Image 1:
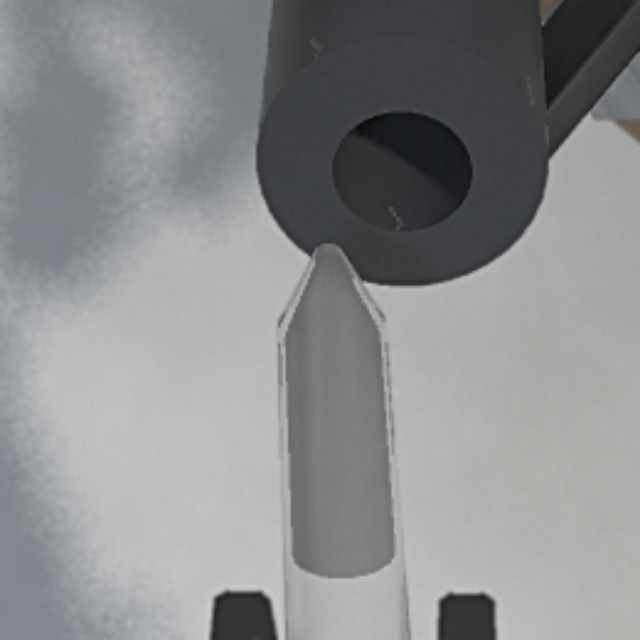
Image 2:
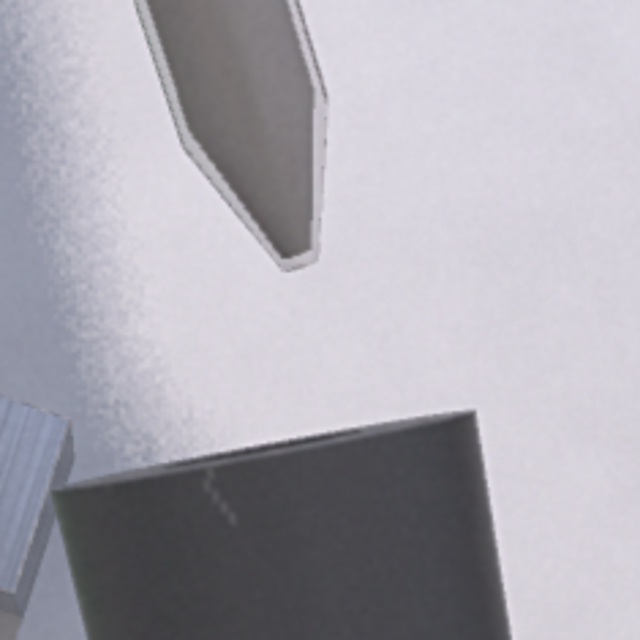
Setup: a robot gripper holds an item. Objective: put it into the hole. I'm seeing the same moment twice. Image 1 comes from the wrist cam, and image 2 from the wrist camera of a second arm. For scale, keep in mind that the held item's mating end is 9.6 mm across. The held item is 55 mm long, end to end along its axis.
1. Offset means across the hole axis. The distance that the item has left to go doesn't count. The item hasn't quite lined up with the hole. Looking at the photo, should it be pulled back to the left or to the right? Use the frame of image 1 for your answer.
It should be pulled back to the right.
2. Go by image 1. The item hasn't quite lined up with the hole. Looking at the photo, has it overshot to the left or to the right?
It has overshot to the left.
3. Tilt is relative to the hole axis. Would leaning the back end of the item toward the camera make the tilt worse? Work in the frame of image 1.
No
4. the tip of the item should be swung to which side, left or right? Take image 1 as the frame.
right
